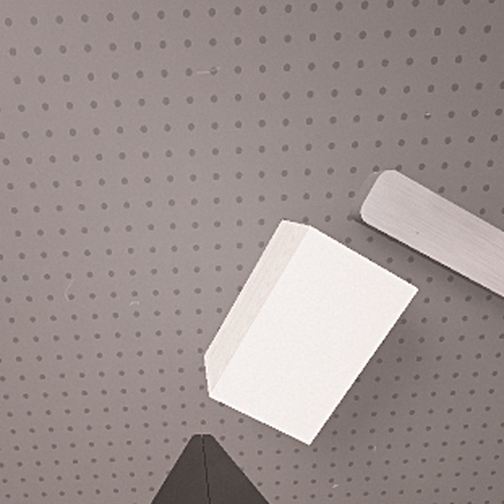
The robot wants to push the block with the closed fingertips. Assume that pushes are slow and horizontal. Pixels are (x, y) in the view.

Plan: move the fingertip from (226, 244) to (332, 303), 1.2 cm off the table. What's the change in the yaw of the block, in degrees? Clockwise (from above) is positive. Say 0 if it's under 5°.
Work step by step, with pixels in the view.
In the view, it goes mostly right.
The center of mass is at (295, 327). Projected to the push's height, it's at (289, 320).
The push's line passes above the center of mass.
Pushing right, above the center of mass, turns it clockwise.
Answer: 51
